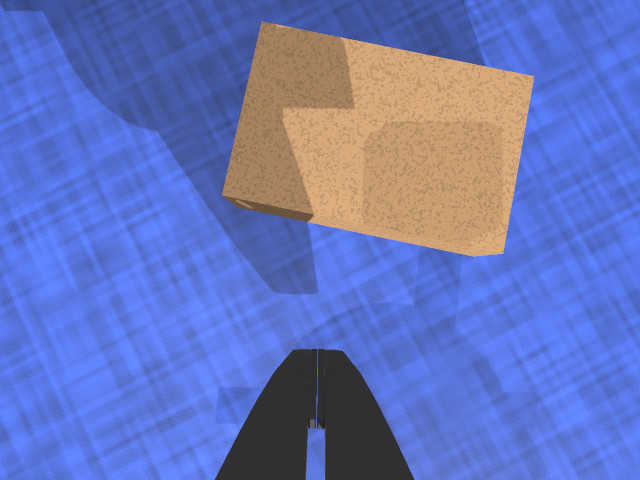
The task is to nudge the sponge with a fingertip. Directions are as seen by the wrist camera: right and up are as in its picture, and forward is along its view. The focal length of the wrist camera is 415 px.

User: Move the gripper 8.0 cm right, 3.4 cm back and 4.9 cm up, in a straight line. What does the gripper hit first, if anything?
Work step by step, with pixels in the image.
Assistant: Path of the gripper's tip: [317, 353] to [613, 204]
Height above the table: 1.3 cm to 5.0 cm
Nothing is in the way.
Answer: Nothing

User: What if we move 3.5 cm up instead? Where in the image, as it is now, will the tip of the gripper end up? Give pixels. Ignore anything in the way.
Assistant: [317, 252]

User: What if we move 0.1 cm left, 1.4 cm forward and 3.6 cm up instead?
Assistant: [315, 248]
